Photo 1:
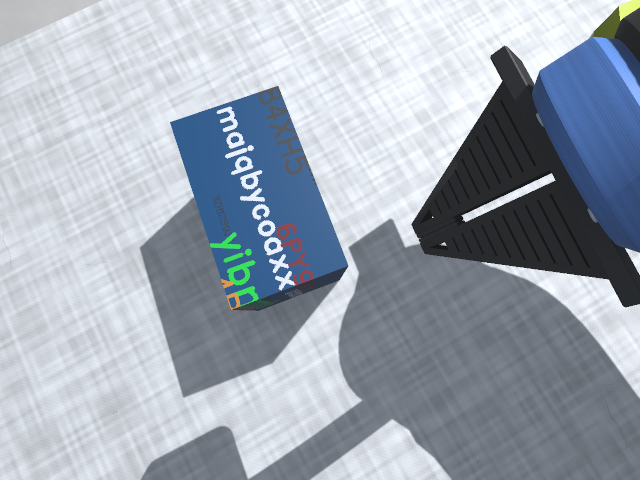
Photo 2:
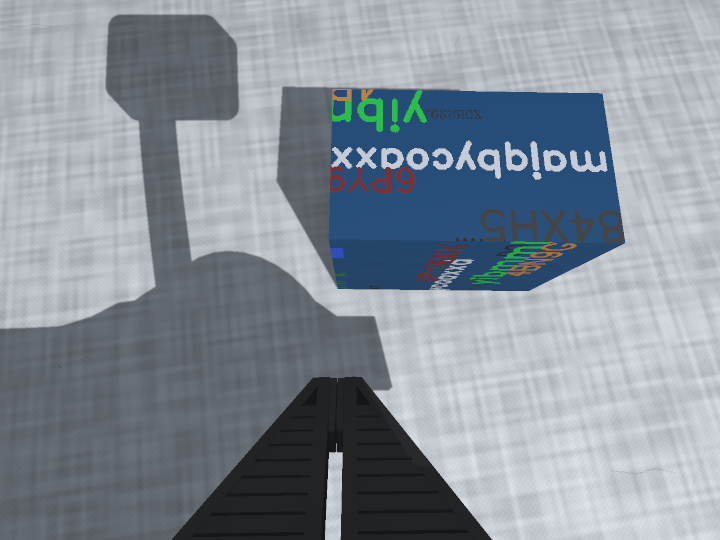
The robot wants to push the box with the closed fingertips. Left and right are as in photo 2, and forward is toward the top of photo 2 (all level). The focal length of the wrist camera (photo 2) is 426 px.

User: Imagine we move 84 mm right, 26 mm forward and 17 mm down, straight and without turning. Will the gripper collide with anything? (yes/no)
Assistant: no

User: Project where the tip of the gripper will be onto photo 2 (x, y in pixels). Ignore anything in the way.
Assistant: (575, 312)

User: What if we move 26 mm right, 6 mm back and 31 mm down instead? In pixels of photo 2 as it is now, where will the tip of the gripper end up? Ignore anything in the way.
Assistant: (410, 402)

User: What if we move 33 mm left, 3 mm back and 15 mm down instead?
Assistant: (241, 396)

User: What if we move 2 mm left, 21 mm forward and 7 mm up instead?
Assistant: (330, 313)

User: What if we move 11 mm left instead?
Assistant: (301, 388)

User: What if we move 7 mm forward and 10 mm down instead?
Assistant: (339, 365)

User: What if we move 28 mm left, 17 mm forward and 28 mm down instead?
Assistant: (266, 340)
